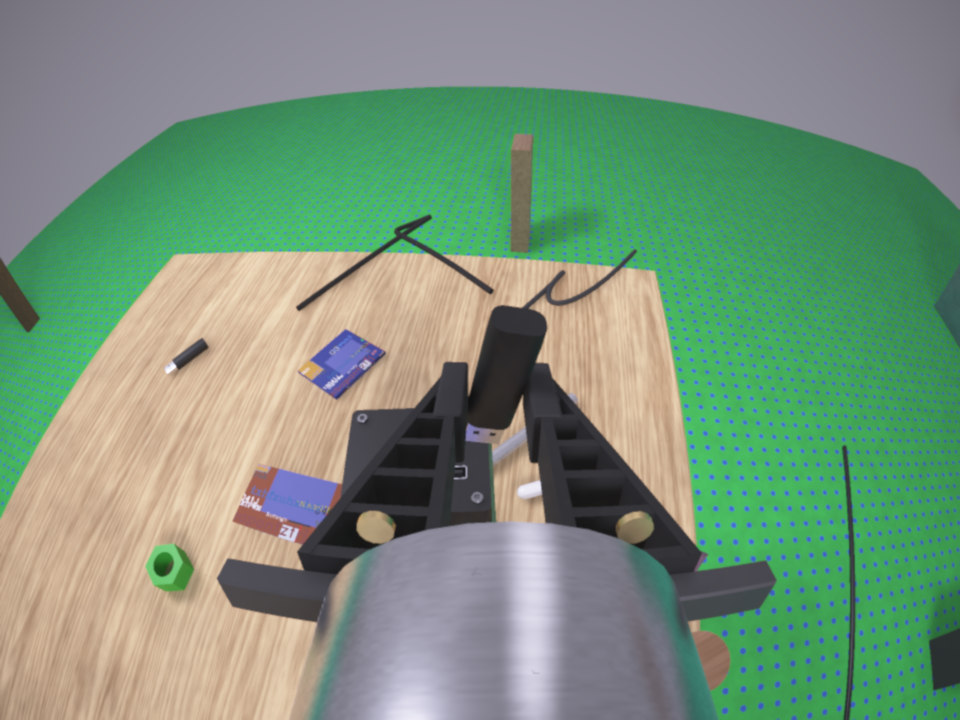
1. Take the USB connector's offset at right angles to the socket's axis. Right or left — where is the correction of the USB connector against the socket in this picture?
Left
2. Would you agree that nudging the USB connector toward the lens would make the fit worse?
Yes
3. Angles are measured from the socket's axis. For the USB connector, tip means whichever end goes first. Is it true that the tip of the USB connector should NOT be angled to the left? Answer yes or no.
yes
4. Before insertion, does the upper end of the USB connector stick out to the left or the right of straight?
right
